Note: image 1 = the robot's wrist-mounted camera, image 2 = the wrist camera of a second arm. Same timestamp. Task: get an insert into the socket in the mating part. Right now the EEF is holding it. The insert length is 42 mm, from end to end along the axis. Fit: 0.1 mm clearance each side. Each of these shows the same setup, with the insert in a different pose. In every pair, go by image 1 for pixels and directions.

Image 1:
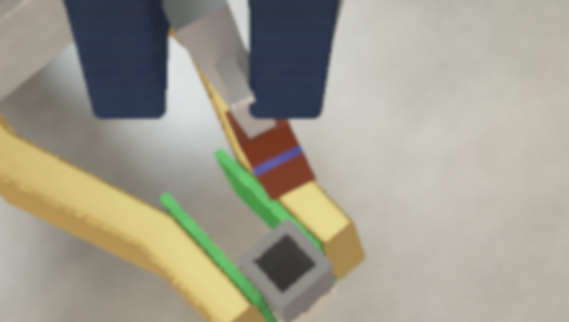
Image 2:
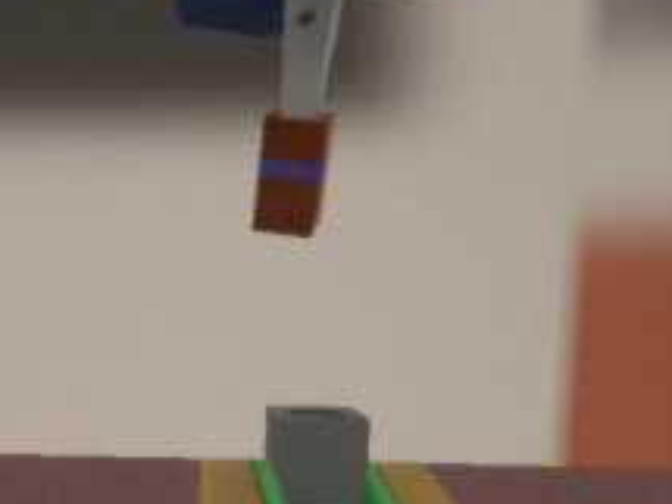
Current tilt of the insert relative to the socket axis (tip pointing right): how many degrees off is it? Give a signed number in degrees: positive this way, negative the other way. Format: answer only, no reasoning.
9

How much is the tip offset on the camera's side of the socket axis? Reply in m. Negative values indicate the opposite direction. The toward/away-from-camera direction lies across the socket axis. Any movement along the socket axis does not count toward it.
-0.0061

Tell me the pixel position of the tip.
(285, 173)

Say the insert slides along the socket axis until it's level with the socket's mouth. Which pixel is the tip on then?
(298, 228)

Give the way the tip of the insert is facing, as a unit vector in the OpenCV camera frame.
[0.34, 0.46, 0.82]

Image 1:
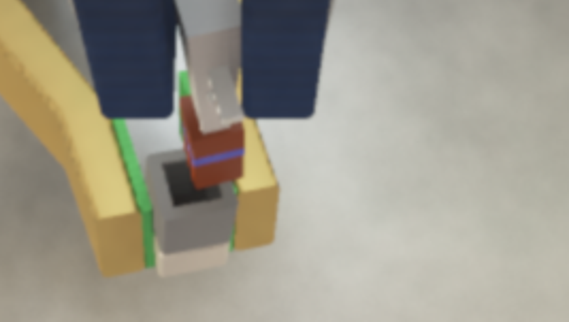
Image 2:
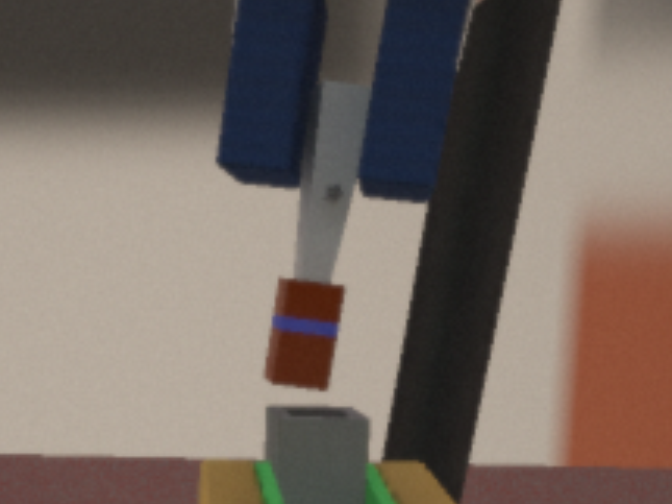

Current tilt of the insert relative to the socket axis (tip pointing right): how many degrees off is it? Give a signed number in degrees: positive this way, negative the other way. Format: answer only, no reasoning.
6

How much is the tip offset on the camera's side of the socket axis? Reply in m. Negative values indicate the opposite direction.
-0.0013

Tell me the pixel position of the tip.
(213, 163)

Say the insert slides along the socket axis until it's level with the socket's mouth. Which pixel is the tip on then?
(211, 176)

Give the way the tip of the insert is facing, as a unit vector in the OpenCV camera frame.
[0.00, 0.39, 0.92]

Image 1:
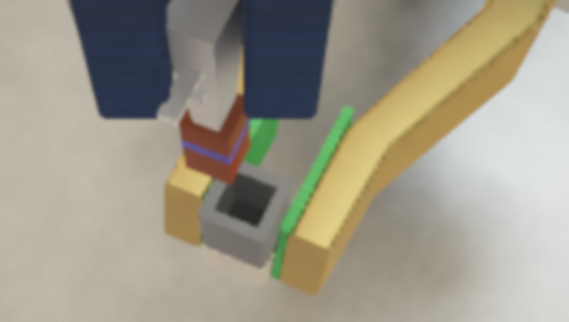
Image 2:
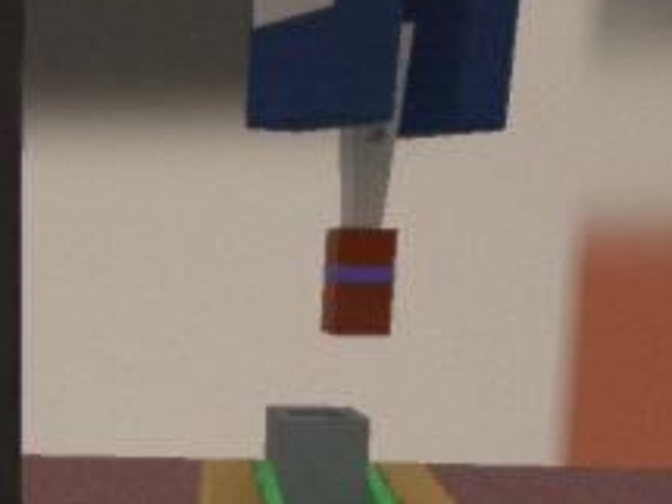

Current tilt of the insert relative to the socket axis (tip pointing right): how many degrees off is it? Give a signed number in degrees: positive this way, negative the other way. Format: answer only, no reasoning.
0

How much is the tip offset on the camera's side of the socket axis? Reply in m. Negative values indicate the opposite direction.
-0.0024

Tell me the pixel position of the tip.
(218, 157)

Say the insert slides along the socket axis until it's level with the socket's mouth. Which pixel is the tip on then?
(221, 187)

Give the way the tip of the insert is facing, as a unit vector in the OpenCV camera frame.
[0.02, 0.35, 0.94]

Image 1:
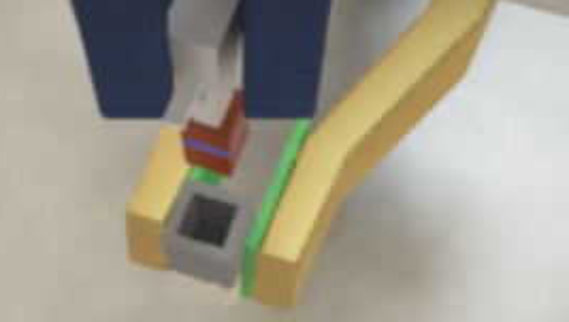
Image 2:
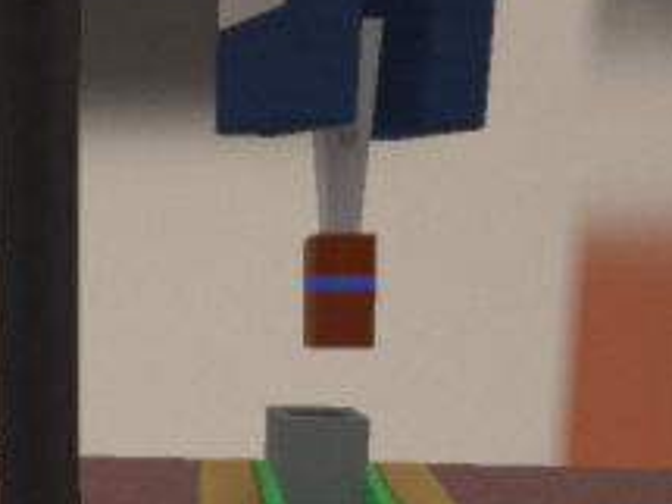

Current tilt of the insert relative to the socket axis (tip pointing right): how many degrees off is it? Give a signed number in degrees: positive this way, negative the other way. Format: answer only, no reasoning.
0

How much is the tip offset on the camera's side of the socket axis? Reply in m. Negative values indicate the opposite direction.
-0.0078

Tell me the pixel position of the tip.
(216, 150)

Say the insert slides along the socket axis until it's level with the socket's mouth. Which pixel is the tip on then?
(219, 178)

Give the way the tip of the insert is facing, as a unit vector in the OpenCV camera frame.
[0.01, 0.31, 0.95]
